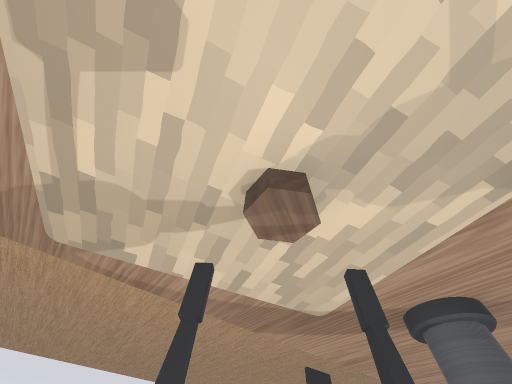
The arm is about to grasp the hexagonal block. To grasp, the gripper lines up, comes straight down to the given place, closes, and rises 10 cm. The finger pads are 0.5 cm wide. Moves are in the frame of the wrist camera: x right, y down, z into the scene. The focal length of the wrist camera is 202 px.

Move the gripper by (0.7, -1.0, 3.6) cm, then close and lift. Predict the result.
The fingers miss it, and close on air.

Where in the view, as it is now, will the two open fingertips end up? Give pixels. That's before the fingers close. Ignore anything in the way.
(232, 236) and (332, 239)

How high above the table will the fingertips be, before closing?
2.8 cm
